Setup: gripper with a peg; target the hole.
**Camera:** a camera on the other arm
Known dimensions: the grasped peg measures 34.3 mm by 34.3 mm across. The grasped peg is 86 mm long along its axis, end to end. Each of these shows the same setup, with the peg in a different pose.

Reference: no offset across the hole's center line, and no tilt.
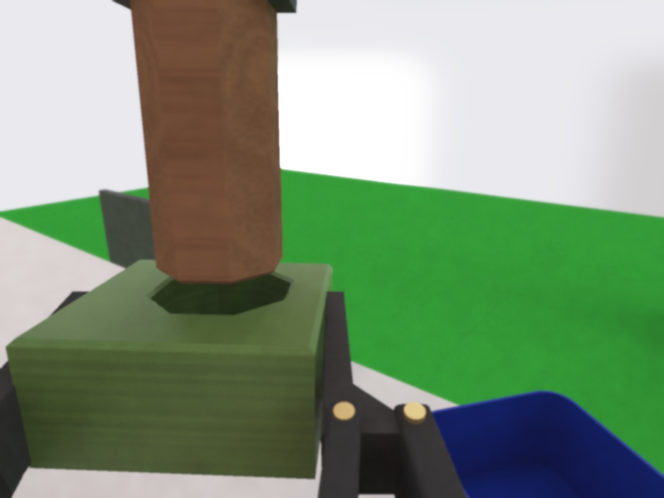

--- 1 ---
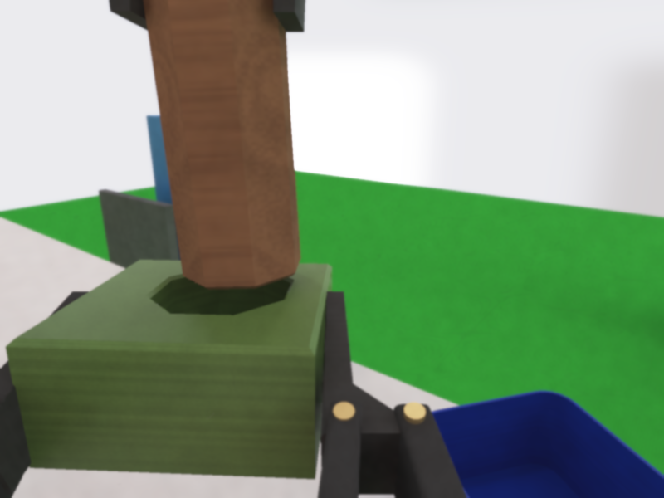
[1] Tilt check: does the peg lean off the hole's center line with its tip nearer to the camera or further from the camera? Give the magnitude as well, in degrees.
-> further, 1 degree
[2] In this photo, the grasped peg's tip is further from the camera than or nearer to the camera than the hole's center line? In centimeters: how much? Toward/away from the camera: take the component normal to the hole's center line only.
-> further, 0.50 cm
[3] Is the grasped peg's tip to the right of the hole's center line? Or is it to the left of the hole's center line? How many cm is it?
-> right, 0.66 cm
